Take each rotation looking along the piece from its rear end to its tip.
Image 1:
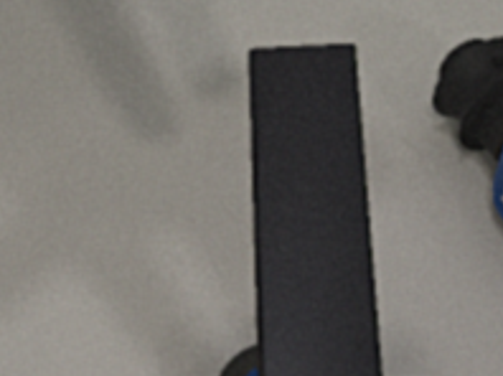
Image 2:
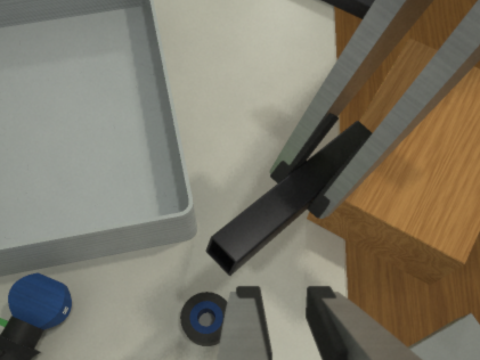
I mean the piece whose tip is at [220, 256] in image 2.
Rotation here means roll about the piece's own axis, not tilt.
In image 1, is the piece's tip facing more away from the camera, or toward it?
away

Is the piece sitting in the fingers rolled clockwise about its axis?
no

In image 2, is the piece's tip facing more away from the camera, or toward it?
toward
